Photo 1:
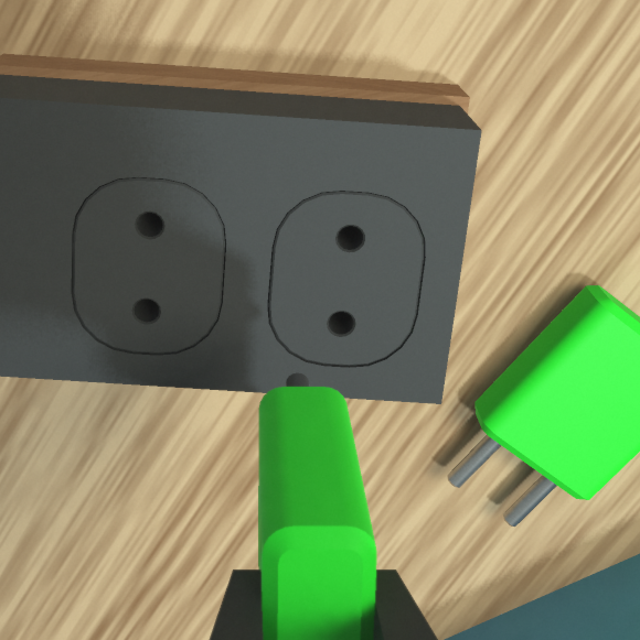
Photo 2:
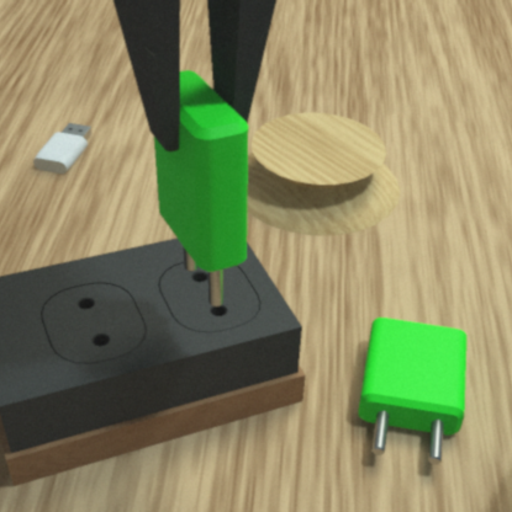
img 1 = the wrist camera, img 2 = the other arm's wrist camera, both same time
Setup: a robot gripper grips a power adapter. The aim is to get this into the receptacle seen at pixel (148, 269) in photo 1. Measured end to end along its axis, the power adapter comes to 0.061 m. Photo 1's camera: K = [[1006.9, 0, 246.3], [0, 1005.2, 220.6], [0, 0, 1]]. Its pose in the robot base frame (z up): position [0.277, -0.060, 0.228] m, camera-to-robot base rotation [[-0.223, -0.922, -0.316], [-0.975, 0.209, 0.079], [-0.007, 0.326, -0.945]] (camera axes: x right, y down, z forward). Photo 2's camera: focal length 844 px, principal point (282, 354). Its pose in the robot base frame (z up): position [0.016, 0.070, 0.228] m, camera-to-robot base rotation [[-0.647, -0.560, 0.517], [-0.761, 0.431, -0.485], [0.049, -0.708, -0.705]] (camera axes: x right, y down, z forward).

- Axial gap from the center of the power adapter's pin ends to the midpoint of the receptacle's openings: 23.2 mm
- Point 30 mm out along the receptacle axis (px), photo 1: (131, 331)
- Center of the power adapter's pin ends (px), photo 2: (203, 285)
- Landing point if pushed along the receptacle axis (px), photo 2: (204, 339)
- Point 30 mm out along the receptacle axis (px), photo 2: (82, 249)
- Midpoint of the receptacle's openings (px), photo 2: (93, 321)
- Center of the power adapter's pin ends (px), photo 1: (296, 427)
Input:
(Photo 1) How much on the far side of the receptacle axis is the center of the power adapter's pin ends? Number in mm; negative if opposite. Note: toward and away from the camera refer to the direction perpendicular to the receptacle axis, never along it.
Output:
20.9
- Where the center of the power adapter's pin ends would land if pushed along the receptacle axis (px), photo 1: (292, 370)
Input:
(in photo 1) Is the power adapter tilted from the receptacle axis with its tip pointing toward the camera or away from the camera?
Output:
Away
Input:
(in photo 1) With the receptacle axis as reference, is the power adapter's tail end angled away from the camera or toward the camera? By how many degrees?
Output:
Toward, 2 degrees
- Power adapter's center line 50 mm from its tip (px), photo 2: (198, 137)
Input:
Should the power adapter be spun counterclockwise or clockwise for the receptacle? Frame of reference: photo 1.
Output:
Clockwise
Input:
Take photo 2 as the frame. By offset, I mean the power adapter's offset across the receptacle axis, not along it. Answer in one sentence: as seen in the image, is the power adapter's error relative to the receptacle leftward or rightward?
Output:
Its error is rightward.
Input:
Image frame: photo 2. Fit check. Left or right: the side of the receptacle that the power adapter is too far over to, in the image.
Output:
Right
